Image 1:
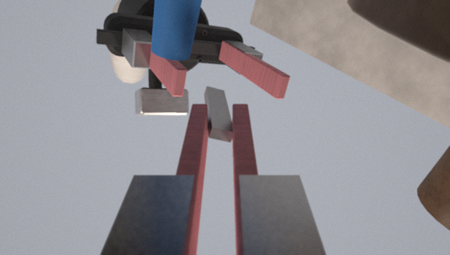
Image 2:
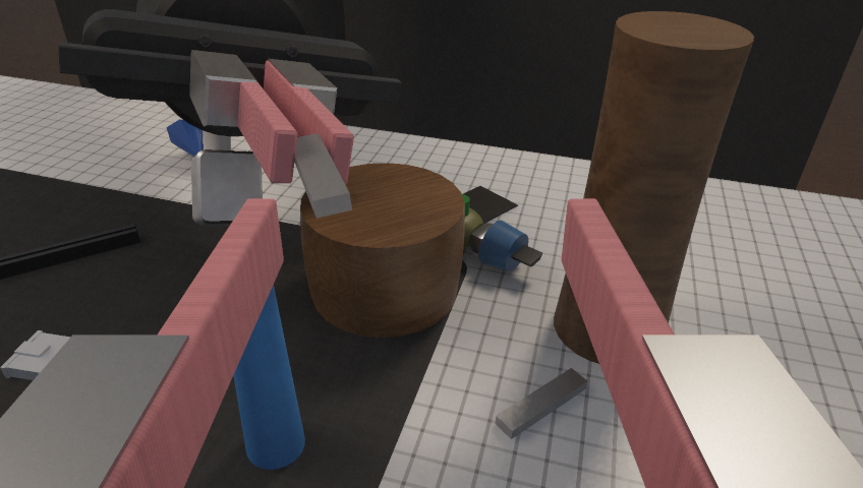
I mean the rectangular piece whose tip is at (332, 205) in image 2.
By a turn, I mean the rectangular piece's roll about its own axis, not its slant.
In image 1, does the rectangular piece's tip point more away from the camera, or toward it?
away

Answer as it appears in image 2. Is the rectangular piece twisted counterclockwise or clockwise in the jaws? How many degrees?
18° counterclockwise

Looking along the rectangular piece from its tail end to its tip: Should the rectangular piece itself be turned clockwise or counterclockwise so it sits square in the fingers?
counterclockwise

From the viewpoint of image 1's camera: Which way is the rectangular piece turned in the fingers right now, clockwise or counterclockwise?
clockwise

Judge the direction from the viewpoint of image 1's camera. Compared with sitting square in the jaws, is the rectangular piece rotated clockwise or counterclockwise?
clockwise
